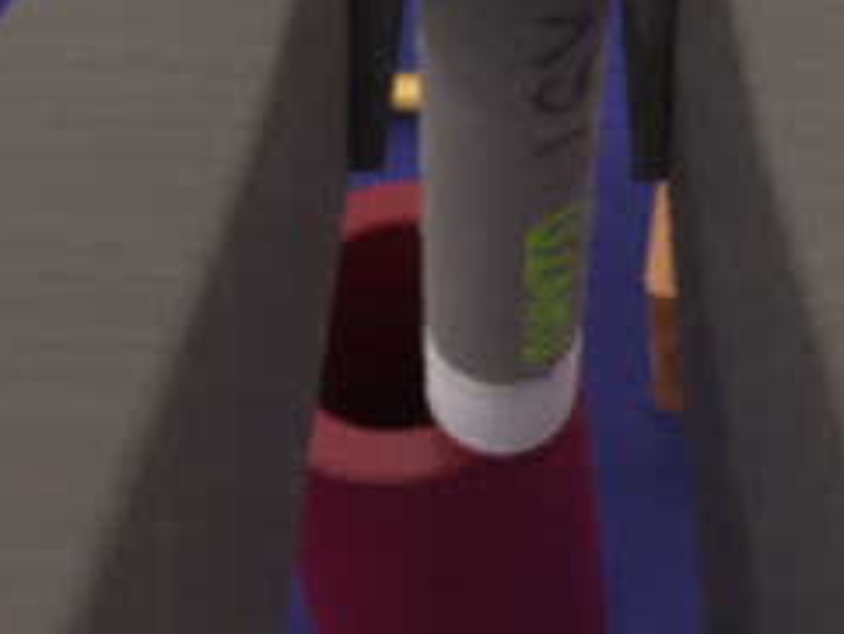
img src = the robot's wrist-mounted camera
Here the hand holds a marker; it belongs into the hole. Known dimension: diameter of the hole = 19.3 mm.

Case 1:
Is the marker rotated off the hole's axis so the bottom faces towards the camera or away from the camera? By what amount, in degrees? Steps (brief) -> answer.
If it were straight, the marker would be seen about 31° from end-on
It's seen about 25° from end-on
Its upper end leans 31 - 25 = 6° towards the camera, so its bottom points away from the camera
=> away, 6 degrees

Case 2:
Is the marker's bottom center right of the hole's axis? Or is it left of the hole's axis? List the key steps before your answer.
Bottom at (501, 387), hole at (401, 320)
Gap along the axis ≈ 1.7 mm
Pushed straight in, it lands at (503, 399)
Its miss has a component of 85.3 px right
Scale that way ≈ 12.76 px/mm
Offset = 85.3 / 12.76 = 6.7 mm
=> right

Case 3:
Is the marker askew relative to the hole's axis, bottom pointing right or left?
left

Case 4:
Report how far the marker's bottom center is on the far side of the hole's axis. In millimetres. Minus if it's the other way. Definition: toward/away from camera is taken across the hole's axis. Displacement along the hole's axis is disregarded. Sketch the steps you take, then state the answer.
Bottom at (501, 387), hole at (401, 320)
Gap along the axis ≈ 1.7 mm
Pushed straight in, it lands at (503, 399)
Its miss has a component of 98.4 px towards the camera
Scale that way ≈ 11.12 px/mm
Offset = 98.4 / 11.12 = 8.8 mm
=> -8.8

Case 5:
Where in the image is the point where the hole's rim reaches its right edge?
(519, 296)

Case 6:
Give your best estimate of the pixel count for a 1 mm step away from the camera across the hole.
10.7

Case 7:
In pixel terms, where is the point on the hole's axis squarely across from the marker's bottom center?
(399, 307)

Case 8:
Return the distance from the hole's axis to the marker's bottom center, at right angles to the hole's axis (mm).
11.1 mm
